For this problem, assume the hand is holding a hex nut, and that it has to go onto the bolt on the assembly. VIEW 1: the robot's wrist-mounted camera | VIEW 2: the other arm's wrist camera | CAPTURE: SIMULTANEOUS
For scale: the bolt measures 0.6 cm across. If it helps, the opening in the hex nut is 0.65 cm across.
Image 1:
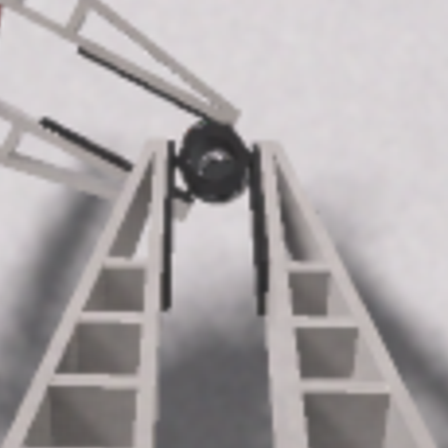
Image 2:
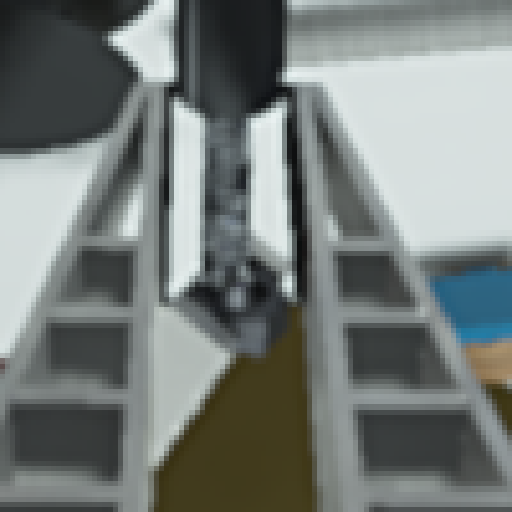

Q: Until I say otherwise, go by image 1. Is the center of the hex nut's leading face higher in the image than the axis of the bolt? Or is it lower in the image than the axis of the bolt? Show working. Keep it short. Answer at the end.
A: Leading end at (212, 157), bolt at (221, 179)
Gap along the axis ≈ 0.5 mm
Pushed straight on, it lands at (212, 157)
Its miss has a component of 21.8 px up in the image
Scale that way ≈ 7.06 px/mm
Offset = 21.8 / 7.06 = 3.1 mm
=> Higher
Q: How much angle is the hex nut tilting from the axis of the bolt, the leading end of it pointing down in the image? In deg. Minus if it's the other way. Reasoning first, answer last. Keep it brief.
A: Leading end at (212, 157)
10 mm back along its center line: (214, 162)
If it were straight, that would be at (214, 162)
The difference has a component of 0.1 px down in the image
At about 7.55 px/mm, that's 0.1 / 7.55 = 0.0 mm
Its tail end leans asin(0.0 / 10) = 0° that way
=> 0
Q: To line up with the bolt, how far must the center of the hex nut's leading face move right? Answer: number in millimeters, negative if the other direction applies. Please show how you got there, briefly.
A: Leading end at (212, 157), bolt at (221, 179)
Gap along the axis ≈ 0.5 mm
Pushed straight on, it lands at (212, 157)
Its miss has a component of 9.0 px left
Scale that way ≈ 7.06 px/mm
Offset = 9.0 / 7.06 = 1.3 mm
=> 1.3
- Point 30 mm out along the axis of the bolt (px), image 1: (229, 199)
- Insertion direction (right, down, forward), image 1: [0.01, 0.01, 1.00]
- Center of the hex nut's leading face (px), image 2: (242, 291)
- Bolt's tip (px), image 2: (223, 274)
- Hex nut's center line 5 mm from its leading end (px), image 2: (241, 327)
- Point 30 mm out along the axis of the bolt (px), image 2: (217, 473)
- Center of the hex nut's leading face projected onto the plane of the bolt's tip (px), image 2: (242, 288)
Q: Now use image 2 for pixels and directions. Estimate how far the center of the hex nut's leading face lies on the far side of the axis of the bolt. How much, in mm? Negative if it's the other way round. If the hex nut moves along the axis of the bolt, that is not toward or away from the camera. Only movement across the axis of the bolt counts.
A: -2.5
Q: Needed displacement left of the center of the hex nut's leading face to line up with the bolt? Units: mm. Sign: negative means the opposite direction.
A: 2.2
